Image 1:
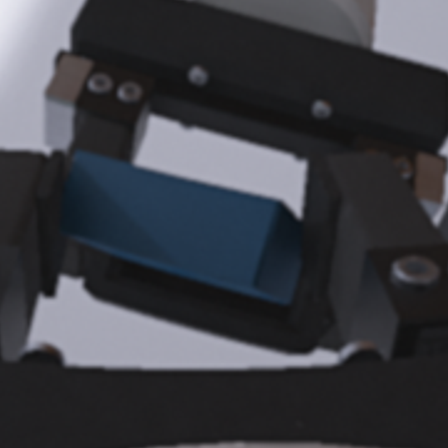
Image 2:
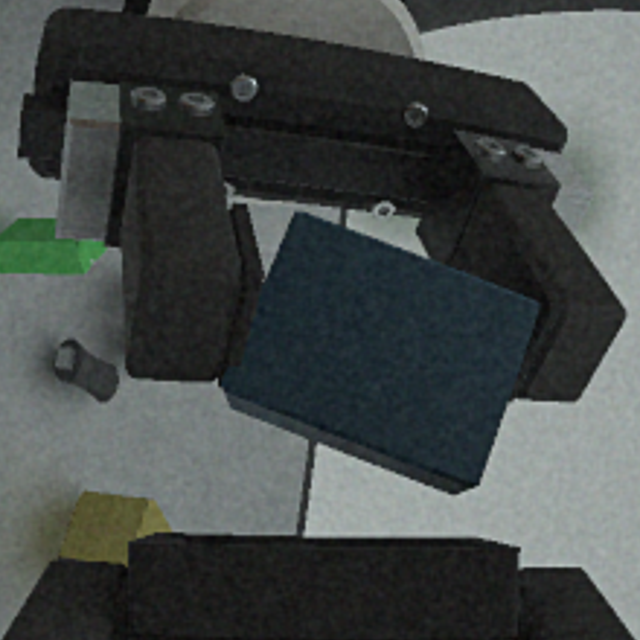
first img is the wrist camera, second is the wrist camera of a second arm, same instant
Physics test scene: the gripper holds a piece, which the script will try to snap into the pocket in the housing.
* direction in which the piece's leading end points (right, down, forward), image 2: [-0.37, 0.91, -0.19]
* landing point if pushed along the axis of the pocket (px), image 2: (343, 542)
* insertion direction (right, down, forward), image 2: [-0.02, 0.99, -0.13]
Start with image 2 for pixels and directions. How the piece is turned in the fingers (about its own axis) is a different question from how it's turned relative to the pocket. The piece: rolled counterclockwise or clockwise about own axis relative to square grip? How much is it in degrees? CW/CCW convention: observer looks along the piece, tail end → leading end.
clockwise, 18°
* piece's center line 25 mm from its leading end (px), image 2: (404, 292)
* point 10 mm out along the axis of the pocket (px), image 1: (220, 258)
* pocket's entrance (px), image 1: (216, 263)
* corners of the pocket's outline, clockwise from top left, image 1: (138, 202), (314, 251), (295, 324), (115, 273)
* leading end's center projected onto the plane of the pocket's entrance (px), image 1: (204, 253)
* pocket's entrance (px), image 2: (321, 541)
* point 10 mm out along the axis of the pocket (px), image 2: (323, 472)
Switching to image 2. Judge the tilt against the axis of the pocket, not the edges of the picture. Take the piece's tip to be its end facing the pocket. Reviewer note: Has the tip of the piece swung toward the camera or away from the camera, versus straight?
The tip has swung 6° toward the camera.
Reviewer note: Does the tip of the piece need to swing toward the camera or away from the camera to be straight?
The tip needs to swing 6° away from the camera.
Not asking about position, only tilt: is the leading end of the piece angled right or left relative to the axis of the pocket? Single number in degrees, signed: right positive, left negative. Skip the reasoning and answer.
-20
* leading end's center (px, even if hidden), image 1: (209, 244)
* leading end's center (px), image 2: (344, 446)
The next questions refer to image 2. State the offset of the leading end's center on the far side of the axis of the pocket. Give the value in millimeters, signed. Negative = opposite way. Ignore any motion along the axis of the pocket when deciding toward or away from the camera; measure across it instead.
-1.3
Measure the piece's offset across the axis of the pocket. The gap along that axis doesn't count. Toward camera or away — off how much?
1.3 mm toward the camera.
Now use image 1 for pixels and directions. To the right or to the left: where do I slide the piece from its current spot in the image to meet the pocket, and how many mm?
To the right, 2.4 mm
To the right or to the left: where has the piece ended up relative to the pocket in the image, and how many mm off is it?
To the left, 2.4 mm
